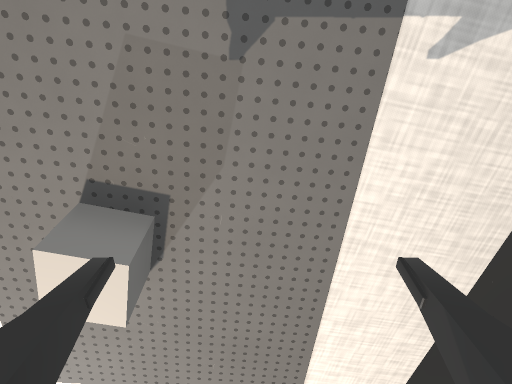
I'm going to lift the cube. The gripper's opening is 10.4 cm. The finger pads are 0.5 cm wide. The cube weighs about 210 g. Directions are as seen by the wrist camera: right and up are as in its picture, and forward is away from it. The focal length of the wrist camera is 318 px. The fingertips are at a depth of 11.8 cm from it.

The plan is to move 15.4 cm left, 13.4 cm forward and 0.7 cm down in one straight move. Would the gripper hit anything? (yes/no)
yes

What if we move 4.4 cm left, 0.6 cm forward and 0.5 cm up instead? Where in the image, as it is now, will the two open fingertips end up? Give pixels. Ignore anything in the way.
(7, 245) and (276, 245)

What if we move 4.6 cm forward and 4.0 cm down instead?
(154, 320) and (356, 320)

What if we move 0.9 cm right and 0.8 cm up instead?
(138, 241) and (419, 241)
